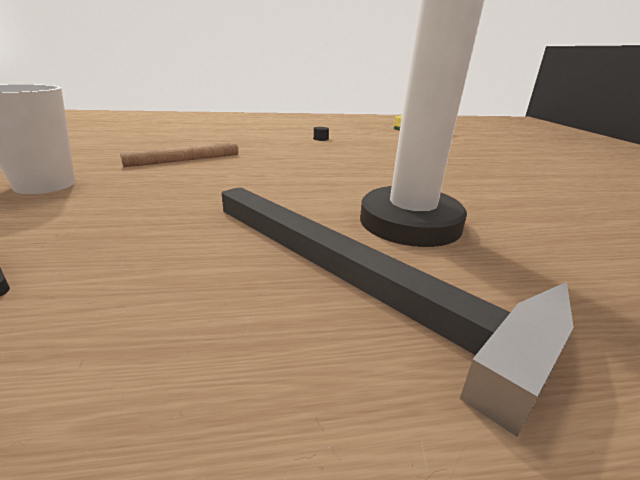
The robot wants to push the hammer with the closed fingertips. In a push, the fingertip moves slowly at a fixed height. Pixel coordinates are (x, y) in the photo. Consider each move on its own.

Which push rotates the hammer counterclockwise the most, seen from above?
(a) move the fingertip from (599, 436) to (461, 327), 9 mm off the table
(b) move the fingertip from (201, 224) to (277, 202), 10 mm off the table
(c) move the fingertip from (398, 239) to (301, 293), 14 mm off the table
(c)

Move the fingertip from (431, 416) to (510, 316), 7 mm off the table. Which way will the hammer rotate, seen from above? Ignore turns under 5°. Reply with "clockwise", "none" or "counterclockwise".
counterclockwise

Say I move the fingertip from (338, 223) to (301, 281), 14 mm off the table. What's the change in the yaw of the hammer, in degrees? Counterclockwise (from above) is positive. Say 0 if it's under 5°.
32

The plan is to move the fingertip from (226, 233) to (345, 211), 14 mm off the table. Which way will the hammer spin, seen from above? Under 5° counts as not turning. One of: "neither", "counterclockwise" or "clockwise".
clockwise

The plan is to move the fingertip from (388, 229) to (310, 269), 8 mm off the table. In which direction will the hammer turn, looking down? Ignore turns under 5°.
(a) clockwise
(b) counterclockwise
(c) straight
b

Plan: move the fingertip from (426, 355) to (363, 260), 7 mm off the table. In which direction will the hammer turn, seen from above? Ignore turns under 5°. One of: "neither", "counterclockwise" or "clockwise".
clockwise

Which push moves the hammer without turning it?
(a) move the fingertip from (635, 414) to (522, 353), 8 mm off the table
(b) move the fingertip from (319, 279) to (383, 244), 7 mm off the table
(a)
